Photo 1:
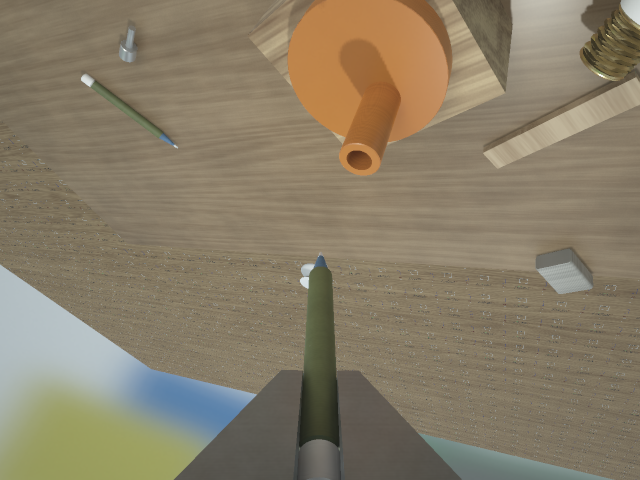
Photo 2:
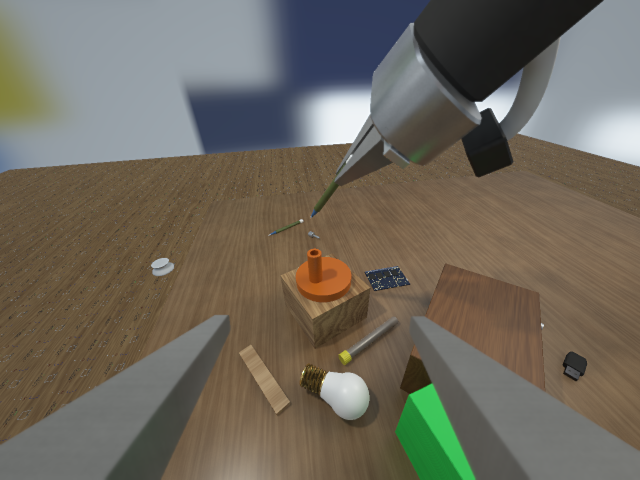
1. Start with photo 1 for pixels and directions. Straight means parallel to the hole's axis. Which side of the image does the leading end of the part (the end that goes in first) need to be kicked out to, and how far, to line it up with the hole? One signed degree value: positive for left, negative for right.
-9°
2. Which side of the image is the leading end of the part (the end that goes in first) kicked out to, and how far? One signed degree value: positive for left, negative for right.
9°
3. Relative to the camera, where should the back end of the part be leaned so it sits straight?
Away from the camera
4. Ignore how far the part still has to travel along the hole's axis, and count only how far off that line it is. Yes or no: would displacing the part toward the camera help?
Yes
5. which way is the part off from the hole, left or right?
left
